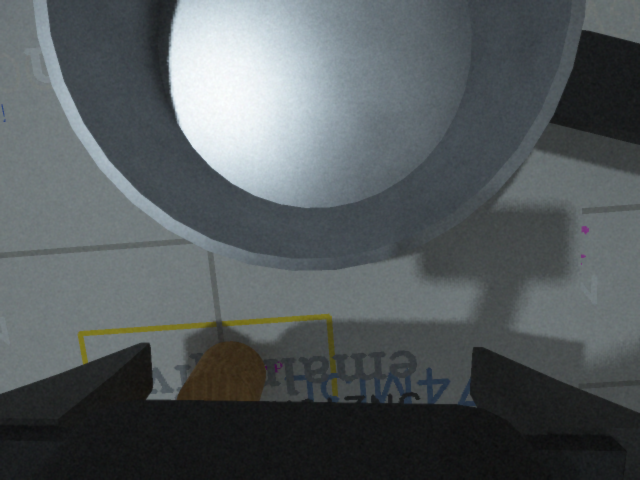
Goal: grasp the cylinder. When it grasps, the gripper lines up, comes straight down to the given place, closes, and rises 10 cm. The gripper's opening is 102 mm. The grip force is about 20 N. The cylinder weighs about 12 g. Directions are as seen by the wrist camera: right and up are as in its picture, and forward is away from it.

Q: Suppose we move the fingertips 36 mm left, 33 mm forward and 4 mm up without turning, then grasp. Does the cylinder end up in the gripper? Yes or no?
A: No
